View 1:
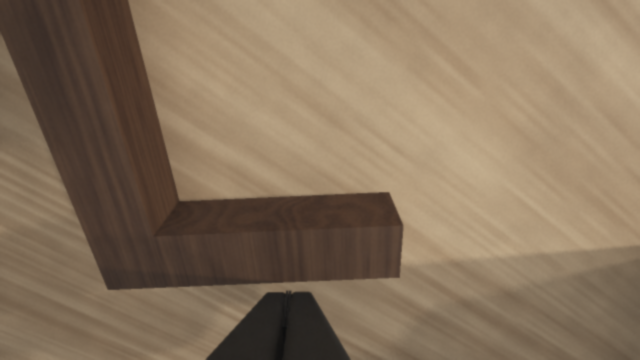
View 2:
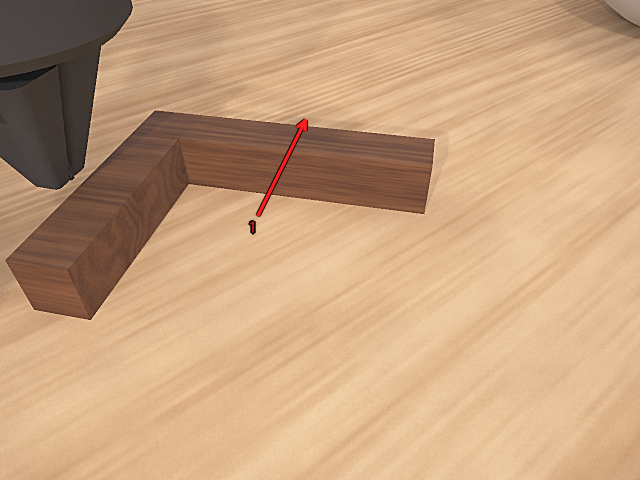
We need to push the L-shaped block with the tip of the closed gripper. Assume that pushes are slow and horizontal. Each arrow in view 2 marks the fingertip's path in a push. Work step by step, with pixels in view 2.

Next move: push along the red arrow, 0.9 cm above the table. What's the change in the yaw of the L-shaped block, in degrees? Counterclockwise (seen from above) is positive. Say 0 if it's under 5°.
Center of mass: [223, 179]
Path: [258, 214] to [305, 121]
Looking along the push, its line passes 2.1 cm right of the center of mass.
Pushing on the right turns it counterclockwise.
Answer: 24
